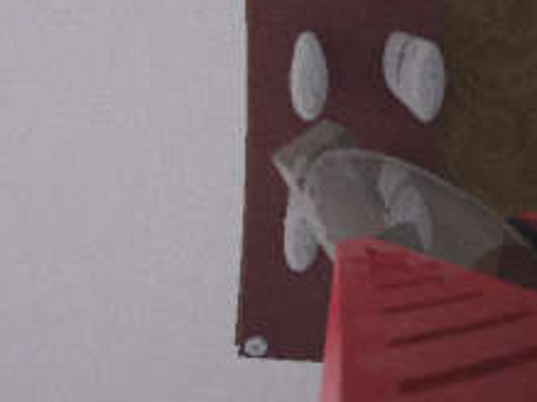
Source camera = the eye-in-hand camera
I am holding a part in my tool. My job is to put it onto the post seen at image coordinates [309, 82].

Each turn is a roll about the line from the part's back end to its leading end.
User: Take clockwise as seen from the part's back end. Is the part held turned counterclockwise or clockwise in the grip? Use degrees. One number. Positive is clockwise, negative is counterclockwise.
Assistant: -30
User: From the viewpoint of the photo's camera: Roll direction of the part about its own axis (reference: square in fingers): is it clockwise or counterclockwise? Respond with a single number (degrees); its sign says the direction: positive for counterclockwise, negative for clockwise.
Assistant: 30
